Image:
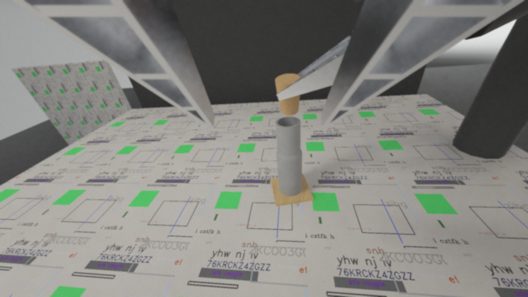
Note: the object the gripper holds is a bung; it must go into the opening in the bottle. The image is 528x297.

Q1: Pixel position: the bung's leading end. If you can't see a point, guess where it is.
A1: [289, 110]

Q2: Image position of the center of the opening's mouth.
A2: [287, 121]

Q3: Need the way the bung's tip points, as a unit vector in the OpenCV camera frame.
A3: [0.14, 0.73, 0.67]

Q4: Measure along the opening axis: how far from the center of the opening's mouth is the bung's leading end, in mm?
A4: 16.1 mm

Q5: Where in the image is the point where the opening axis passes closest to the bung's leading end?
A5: [287, 111]

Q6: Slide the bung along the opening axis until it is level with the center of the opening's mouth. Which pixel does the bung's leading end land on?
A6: [290, 121]

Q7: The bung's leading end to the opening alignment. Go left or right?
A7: Left

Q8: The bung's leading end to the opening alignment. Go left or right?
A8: Left

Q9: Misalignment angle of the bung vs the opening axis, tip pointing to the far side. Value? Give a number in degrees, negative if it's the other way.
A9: 10

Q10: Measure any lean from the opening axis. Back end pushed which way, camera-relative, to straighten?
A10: Away from the camera.

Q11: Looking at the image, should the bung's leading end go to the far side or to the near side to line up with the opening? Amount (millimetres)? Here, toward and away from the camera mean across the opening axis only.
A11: Hard to tell from this view: probably between 10.0 mm to the near side and 4.0 mm to the far side. A closer look or another angle would help.
